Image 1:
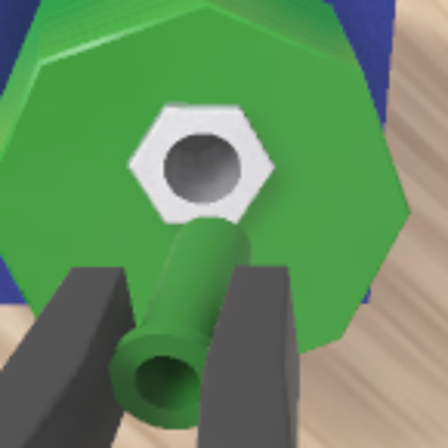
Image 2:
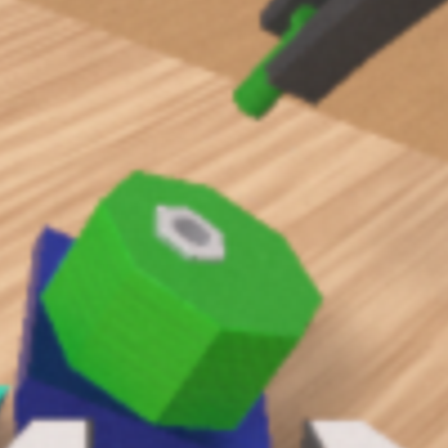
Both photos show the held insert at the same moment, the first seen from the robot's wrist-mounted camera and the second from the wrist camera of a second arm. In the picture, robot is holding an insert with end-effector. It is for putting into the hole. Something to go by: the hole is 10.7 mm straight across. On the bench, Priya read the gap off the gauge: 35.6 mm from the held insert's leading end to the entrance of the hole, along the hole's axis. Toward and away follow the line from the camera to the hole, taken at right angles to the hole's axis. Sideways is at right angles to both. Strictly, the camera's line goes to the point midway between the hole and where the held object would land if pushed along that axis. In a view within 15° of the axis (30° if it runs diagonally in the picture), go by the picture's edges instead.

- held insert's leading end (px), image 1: (213, 249)
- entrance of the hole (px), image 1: (202, 169)
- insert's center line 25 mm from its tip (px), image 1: (169, 377)
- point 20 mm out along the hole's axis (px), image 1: (212, 231)
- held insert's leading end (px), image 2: (248, 103)
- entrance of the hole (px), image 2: (191, 231)
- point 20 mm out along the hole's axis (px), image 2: (234, 165)
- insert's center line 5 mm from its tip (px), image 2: (262, 89)
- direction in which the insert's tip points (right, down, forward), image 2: [-0.52, 0.65, 0.55]
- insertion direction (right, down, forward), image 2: [-0.45, 0.82, 0.36]
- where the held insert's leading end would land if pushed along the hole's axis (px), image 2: (172, 225)
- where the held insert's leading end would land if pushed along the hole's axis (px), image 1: (194, 134)

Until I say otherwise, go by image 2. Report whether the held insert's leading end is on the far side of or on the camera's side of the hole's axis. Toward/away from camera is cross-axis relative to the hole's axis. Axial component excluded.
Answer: camera's side

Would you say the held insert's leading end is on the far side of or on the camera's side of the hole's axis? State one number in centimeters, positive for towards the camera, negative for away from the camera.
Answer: 0.27

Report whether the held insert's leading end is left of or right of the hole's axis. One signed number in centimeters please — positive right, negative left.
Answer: -0.45

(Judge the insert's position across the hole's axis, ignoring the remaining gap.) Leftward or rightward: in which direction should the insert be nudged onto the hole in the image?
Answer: Rightward

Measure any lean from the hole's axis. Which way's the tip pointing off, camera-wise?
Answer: Away from the camera.

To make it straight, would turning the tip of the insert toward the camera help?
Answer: Yes

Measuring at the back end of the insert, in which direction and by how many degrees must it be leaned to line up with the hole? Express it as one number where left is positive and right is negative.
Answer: +10°

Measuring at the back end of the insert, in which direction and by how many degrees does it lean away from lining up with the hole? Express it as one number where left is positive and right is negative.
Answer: -10°

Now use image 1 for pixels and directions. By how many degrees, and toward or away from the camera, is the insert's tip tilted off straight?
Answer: 4 degrees, toward the camera.

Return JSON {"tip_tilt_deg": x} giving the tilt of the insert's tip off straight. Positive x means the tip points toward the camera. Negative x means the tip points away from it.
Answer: {"tip_tilt_deg": 4}
